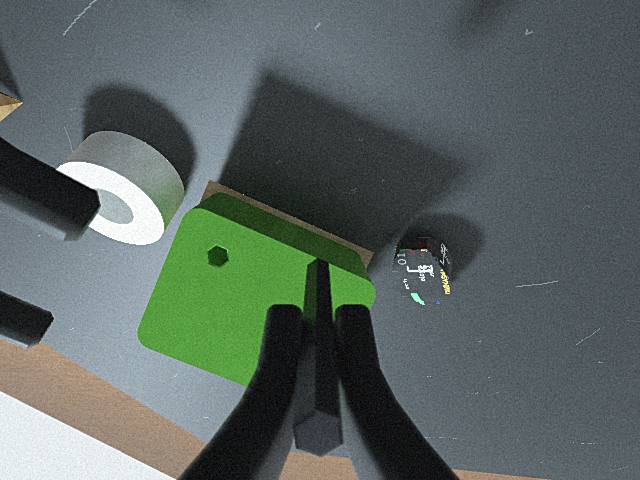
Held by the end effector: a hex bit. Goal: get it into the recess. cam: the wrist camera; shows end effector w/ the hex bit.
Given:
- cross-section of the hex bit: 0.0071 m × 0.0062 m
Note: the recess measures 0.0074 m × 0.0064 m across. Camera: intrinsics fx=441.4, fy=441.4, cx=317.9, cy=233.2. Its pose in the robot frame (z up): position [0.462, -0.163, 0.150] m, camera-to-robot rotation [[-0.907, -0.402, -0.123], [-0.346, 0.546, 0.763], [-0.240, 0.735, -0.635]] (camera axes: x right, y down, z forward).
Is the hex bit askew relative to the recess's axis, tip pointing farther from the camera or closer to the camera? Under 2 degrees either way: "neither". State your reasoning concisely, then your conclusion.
If it were straight, the hex bit would be seen about 18° from end-on
It's seen about 17° from end-on
Its back end leans 18 - 17 = 1° closer to the camera, so its tip points farther from the camera
Final answer: neither
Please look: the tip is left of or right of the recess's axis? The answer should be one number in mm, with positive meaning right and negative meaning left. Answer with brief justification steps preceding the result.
Tip at (318, 269), recess at (217, 256)
Gap along the axis ≈ 19.2 mm
Pushed straight in, it lands at (316, 251)
Its miss has a component of 93.6 px right
Scale that way ≈ 3.08 px/mm
Offset = 93.6 / 3.08 = 30.4 mm
Final answer: 30.4
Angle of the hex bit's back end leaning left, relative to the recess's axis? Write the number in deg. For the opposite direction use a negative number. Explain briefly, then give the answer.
Tip at (318, 269)
50 mm back along its center line: (318, 353)
If it were straight, that would be at (327, 356)
The difference has a component of 10.0 px left
At about 5.65 px/mm, that's 10.0 / 5.65 = 1.8 mm
Its back end leans asin(1.8 / 50) = 2° that way, so its tip points right
Final answer: 2
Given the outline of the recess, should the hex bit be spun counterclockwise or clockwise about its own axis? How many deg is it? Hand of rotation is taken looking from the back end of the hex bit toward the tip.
clockwise, 2 degrees
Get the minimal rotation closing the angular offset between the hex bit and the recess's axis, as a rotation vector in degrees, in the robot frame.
[0, -2, -1]
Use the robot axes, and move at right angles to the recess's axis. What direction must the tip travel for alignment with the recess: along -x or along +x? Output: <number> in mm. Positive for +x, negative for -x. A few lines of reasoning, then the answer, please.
Move right ≈ -30.4 mm, along [-0.99, -0.10, -0.08]
Move farther from the camera ≈ 11.1 mm, along [-0.13, 0.77, 0.62]
x: -30.4 × -0.99 + 11.1 × -0.13 = 28.7 mm
Final answer: 28.7
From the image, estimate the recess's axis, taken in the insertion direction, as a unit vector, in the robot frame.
[0.00, 0.63, -0.78]
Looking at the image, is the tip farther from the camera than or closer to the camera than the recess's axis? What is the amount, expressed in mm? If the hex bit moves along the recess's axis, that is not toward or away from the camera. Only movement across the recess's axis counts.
closer, 11.1 mm
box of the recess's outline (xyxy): [207, 246, 227, 266]
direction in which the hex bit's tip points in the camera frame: [0.00, -0.21, 0.98]
